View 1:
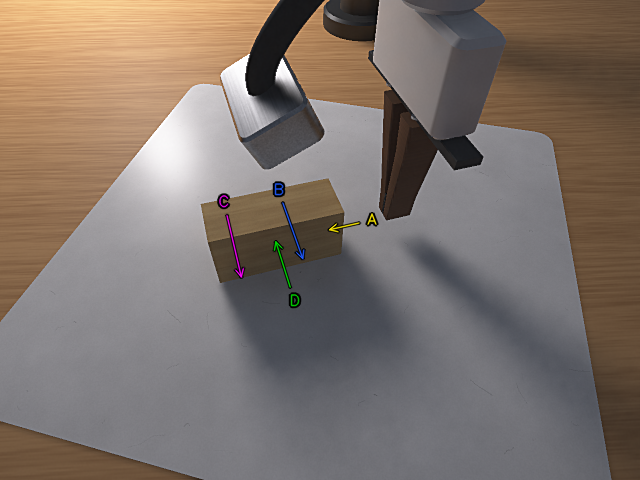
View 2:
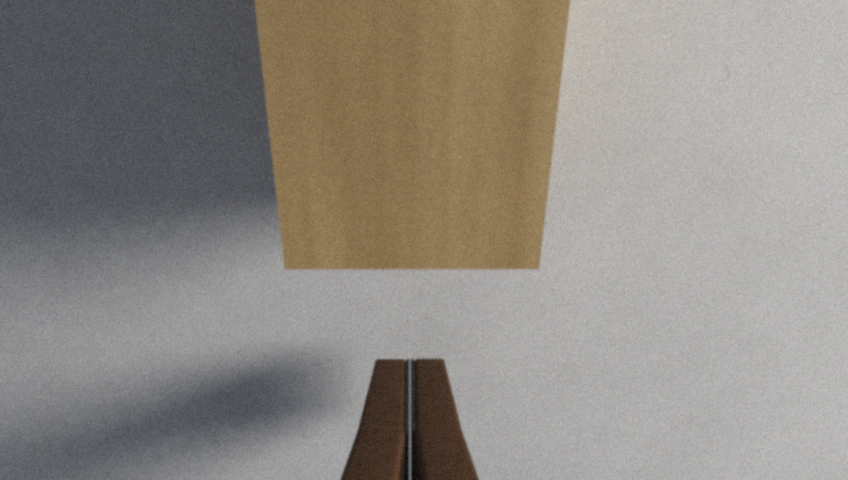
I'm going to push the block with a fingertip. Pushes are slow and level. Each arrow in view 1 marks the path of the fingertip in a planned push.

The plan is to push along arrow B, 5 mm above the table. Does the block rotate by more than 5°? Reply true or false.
true
